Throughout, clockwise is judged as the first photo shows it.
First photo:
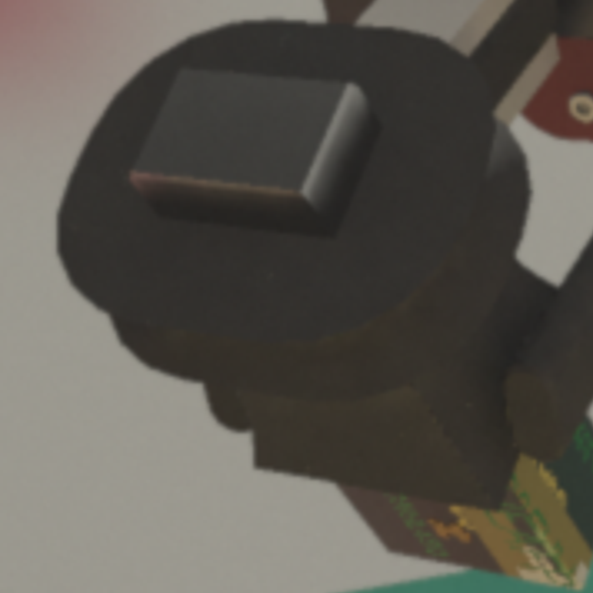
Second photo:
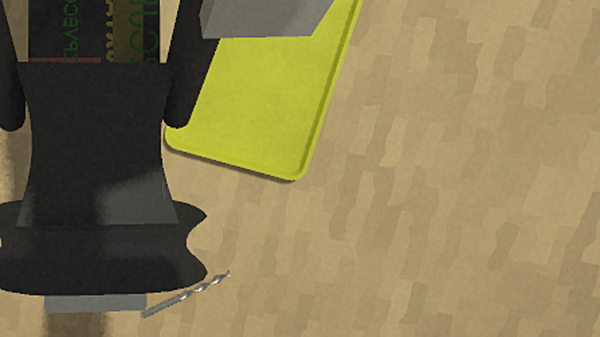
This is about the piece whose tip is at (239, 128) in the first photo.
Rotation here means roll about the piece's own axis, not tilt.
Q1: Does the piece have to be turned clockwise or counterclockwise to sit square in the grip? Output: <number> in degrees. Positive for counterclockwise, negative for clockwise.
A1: 4
